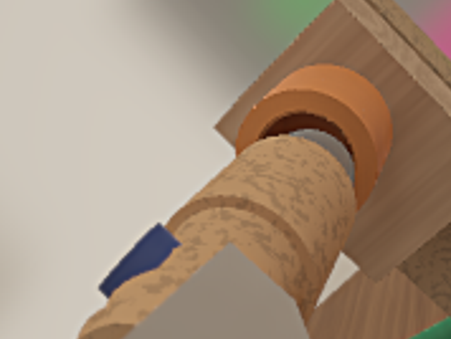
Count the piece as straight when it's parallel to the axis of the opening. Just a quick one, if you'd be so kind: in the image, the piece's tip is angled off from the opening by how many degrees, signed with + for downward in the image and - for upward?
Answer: +4°

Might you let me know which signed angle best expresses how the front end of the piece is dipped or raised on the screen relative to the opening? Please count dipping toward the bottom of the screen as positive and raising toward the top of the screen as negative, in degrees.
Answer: +4°

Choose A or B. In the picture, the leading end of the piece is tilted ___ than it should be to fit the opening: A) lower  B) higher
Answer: A

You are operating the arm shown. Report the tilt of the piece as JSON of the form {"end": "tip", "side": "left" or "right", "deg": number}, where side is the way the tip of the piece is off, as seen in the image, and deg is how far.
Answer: {"end": "tip", "side": "left", "deg": 2}

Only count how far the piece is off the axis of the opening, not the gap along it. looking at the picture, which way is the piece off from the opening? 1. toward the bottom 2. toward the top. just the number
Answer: 1

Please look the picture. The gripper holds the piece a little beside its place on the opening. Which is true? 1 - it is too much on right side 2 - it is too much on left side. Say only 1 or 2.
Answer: 1
